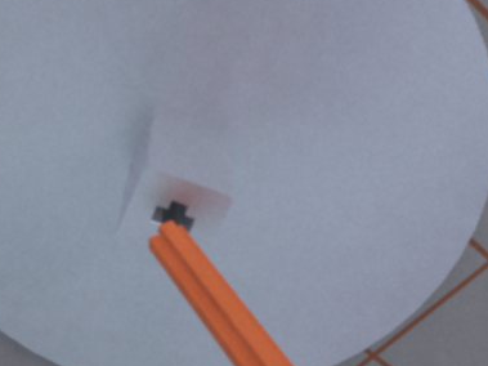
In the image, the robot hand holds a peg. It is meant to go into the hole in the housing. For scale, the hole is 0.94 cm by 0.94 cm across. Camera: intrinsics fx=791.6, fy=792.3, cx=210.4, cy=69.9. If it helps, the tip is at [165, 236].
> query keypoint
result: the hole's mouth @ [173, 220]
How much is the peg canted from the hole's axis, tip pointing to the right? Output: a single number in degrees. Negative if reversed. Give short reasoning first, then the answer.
Tip at [165, 236]
30 mm back along its center line: [238, 333]
If it were straight, that would be at [156, 326]
The difference has a component of 84.1 px to the right
At about 5.2 px/mm, that's 84.1 / 5.2 = 16.2 mm
Its rear end leans asin(16.2 / 30) = 33° that way, so its tip points to the left
Final answer: -33
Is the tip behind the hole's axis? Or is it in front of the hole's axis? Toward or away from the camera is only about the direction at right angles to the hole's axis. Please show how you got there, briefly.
Tip at [165, 236], hole at [173, 220]
Gap along the axis ≈ 5.8 mm
Pushed straight in, it lands at [166, 222]
Its miss has a component of 2.7 px away from the viewer
Scale that way ≈ 3.74 px/mm
Offset = 2.7 / 3.74 = 0.7 mm
Final answer: behind
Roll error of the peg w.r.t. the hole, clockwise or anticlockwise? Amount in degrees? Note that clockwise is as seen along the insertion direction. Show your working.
Across its tip, its midline runs from [148, 243] to [181, 230]
Matched to the hole, that would run from [149, 237] to [180, 235]
So it's rolled about 22° anticlockwise
Final answer: anticlockwise, 22°
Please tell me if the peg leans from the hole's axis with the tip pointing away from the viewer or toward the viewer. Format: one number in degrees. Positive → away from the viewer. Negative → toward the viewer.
-10
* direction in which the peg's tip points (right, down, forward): [-0.52, -0.49, 0.70]
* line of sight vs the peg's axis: 52°
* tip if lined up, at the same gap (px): [171, 234]
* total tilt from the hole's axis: 34°
